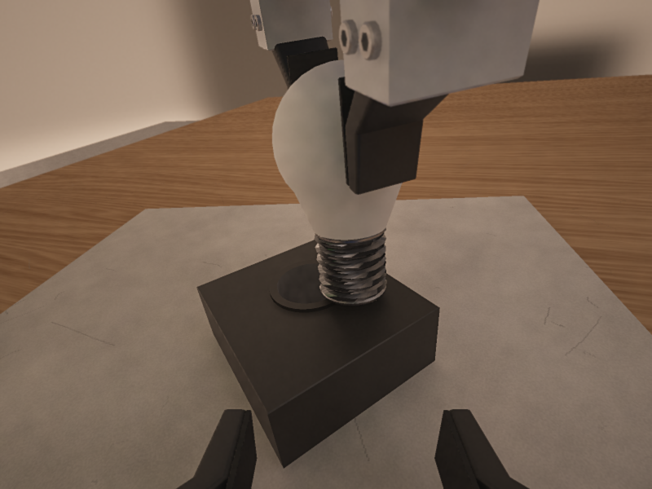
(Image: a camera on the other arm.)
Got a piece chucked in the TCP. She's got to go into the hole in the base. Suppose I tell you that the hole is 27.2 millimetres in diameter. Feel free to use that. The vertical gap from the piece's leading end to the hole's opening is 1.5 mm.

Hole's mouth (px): [309, 281]
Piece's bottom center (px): [353, 288]
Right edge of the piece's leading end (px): [383, 285]
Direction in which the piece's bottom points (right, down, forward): [0.08, 0.91, 0.40]
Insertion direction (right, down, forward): [0.10, 0.86, 0.50]
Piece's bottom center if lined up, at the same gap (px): [309, 278]
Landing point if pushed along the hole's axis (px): [353, 291]

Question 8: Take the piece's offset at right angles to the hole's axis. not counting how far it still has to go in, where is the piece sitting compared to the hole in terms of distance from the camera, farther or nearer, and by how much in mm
nearer, 9.6 mm

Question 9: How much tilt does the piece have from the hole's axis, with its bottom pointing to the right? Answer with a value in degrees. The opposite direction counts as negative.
-1

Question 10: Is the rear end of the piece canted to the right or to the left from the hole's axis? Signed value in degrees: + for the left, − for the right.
-1

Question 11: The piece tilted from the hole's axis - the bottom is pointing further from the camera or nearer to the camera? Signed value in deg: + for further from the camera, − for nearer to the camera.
-7
